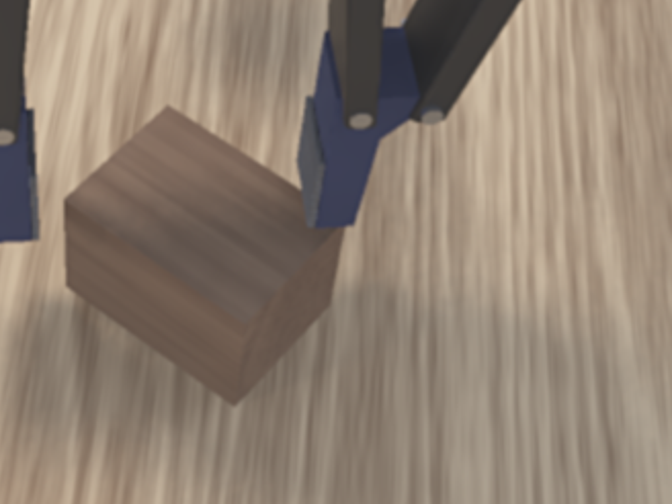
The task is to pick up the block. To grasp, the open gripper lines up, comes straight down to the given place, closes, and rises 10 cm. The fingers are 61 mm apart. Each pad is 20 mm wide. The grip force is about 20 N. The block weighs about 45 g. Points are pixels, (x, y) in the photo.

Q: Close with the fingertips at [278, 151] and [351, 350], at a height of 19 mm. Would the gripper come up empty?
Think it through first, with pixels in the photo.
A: Way in: clear.
The fingers overlap it by 17 mm from their tips.
They only catch its edge, so the first finger pushes it aside.
Answer: Yes
